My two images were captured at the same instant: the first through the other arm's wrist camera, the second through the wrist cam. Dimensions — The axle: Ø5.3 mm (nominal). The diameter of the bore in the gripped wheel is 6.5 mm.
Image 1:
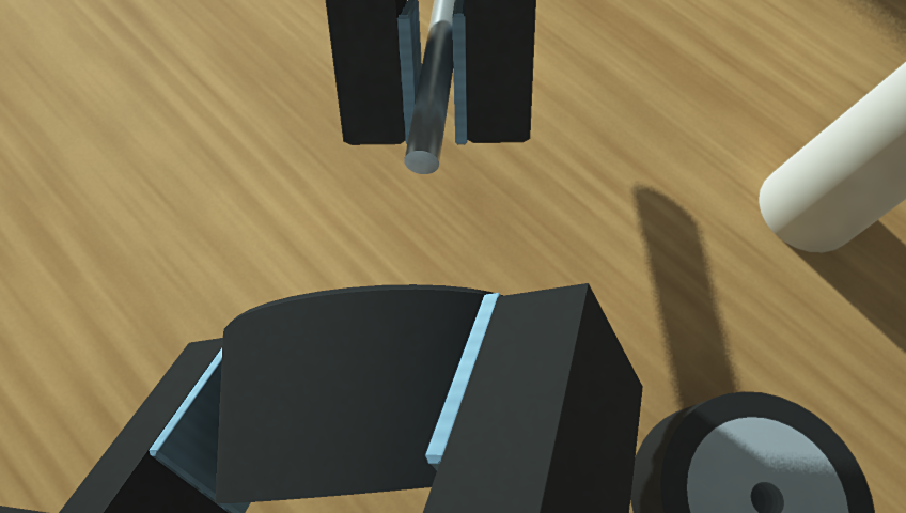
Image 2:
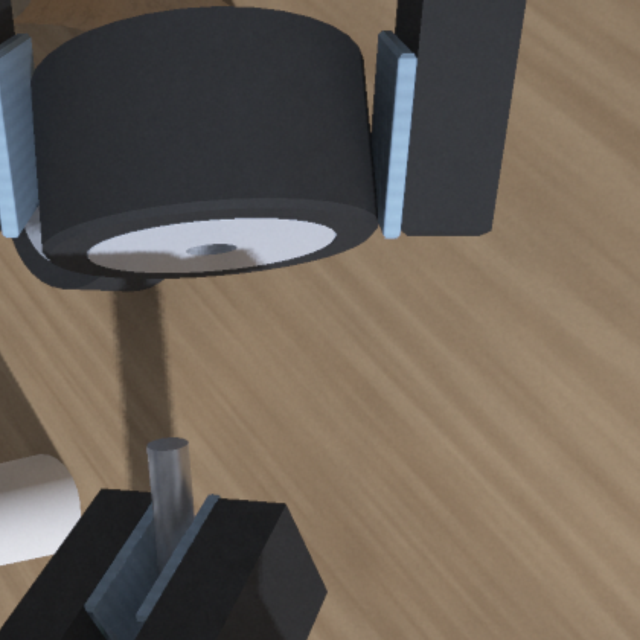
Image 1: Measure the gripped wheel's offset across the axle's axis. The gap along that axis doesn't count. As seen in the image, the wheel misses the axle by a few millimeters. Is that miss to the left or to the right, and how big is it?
To the left, 1.6 mm

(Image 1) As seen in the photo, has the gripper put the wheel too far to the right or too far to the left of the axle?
It has put it too far to the left.

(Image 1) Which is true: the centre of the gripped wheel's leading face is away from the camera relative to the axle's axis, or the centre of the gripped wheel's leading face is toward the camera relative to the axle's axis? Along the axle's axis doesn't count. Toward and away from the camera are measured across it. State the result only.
away

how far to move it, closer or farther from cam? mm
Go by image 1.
closer, 8.6 mm

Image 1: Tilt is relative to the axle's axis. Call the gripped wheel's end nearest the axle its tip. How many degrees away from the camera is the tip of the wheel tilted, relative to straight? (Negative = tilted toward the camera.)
-11°

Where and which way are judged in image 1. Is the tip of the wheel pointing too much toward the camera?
Yes

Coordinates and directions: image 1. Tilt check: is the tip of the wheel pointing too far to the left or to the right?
left

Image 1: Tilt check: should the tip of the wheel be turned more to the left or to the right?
right
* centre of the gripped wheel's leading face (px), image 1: (382, 326)
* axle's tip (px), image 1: (421, 162)
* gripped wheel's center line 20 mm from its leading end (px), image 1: (388, 479)
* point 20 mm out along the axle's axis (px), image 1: (402, 278)
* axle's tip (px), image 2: (167, 444)
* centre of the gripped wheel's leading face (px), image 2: (211, 249)
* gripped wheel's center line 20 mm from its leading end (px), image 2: (198, 93)
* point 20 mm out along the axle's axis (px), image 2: (153, 285)
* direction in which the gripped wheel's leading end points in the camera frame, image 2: [0.08, 0.99, -0.06]
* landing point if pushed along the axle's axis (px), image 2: (224, 428)
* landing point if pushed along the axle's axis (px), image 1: (405, 195)

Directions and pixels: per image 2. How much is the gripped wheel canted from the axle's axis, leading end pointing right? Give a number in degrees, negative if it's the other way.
0

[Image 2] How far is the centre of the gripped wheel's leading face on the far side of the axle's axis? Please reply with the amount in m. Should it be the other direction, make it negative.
0.0046

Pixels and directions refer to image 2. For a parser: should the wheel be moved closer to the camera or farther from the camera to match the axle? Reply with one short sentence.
It should be moved closer to the camera.
